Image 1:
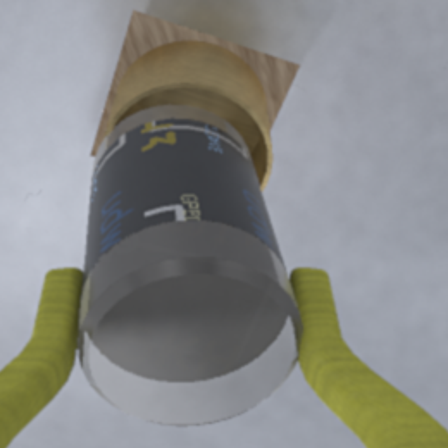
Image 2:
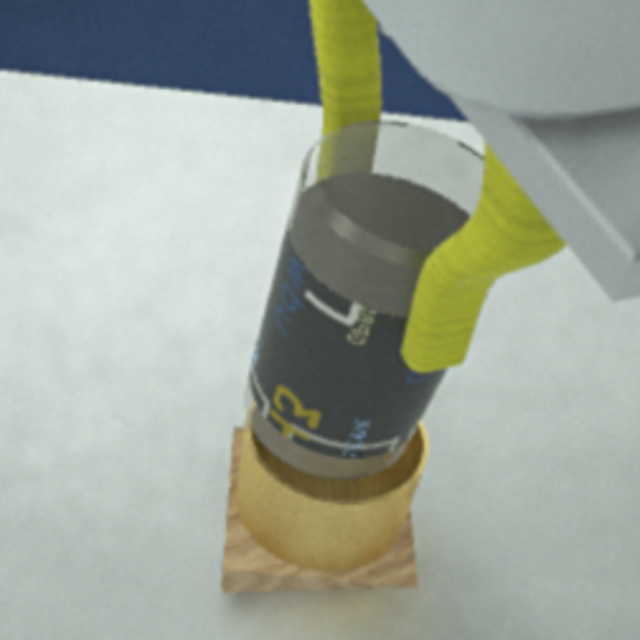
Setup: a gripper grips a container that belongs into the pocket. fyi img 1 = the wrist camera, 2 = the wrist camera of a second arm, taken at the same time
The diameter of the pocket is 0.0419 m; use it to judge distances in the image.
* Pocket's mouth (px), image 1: (187, 160)
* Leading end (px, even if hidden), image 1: (172, 174)
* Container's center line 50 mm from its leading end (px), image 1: (186, 301)
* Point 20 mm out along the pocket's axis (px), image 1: (183, 205)
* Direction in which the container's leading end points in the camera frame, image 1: [-0.08, -0.52, 0.85]
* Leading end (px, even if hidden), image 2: (326, 413)
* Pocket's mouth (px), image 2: (337, 432)
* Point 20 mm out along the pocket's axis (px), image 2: (352, 370)
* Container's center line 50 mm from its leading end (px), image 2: (390, 248)
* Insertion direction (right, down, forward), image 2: [-0.09, 0.64, 0.76]
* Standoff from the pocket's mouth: 3.2 mm
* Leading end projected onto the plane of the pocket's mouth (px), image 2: (324, 422)
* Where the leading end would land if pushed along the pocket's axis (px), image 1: (173, 167)

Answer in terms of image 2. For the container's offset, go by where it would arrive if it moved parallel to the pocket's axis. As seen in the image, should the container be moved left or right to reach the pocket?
Right

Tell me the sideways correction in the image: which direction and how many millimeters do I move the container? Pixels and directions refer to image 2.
Right, 3.6 mm

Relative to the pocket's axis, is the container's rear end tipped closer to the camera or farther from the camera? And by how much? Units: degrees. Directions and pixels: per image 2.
Closer, 4 deg

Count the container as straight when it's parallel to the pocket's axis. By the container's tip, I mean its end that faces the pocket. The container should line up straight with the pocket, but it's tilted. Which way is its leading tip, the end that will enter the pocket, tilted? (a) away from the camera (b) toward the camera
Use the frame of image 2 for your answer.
a

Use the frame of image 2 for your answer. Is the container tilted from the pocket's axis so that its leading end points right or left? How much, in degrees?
Left, 6 deg

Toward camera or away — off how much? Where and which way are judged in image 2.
2.2 mm away from the camera.

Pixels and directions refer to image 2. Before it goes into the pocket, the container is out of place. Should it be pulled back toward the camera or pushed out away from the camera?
Pulled back

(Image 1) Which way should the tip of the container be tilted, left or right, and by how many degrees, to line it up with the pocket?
Right, 6 degrees

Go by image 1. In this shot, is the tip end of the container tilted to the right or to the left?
It's tilted to the left.
